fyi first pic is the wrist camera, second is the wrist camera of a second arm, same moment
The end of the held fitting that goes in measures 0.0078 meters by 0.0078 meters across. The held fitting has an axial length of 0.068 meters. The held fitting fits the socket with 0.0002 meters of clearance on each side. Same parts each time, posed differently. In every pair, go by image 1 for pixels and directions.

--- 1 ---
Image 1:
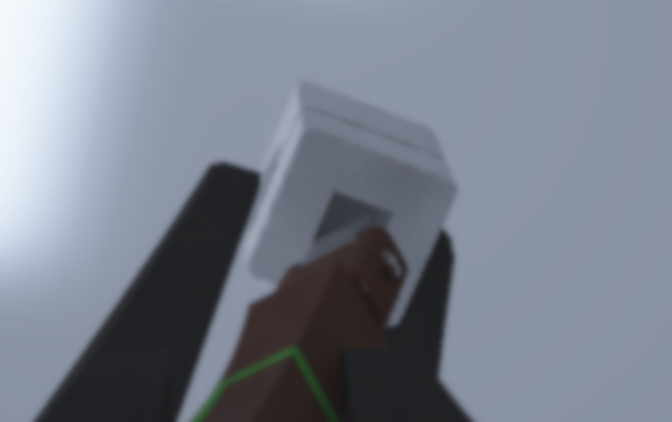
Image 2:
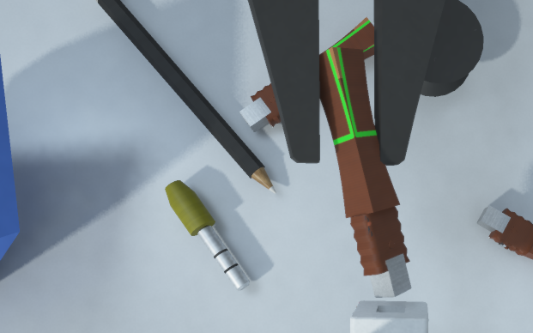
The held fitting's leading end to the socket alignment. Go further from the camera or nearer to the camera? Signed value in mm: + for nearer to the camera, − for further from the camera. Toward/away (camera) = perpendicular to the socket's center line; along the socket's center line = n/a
1
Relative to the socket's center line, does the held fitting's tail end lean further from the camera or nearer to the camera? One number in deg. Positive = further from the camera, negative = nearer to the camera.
-6
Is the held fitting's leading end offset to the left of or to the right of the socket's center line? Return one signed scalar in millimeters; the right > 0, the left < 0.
0
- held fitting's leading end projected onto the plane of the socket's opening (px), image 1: [353, 239]

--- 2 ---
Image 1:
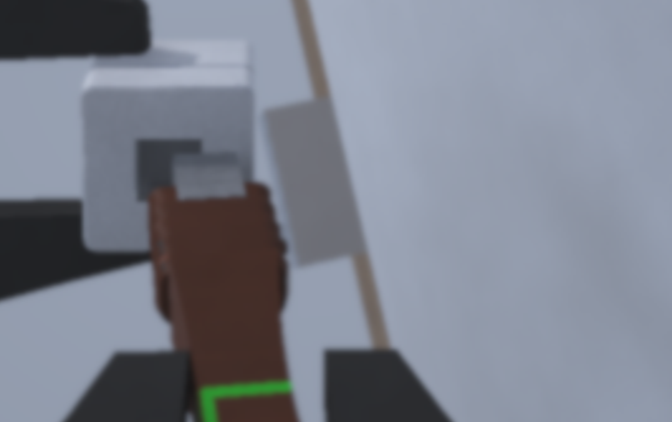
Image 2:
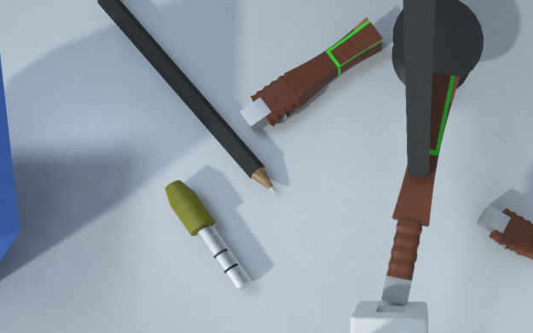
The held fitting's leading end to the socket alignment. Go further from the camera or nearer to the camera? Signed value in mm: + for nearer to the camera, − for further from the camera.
0
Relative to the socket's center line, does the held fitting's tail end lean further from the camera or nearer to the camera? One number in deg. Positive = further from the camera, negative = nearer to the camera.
10
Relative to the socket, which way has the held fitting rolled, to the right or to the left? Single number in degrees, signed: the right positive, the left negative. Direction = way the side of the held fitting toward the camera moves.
0
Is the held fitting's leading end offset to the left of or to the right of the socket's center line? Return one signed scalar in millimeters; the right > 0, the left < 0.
5
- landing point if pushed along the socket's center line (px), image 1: [205, 175]
